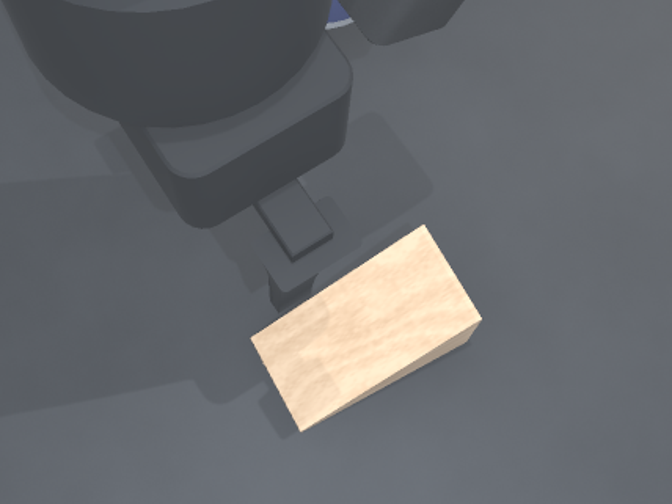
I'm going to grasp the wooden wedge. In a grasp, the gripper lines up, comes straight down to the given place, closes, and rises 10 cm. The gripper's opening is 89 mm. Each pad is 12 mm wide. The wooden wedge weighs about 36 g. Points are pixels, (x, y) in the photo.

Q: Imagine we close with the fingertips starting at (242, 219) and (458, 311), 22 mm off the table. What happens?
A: A finger hits the wooden wedge on the way in.
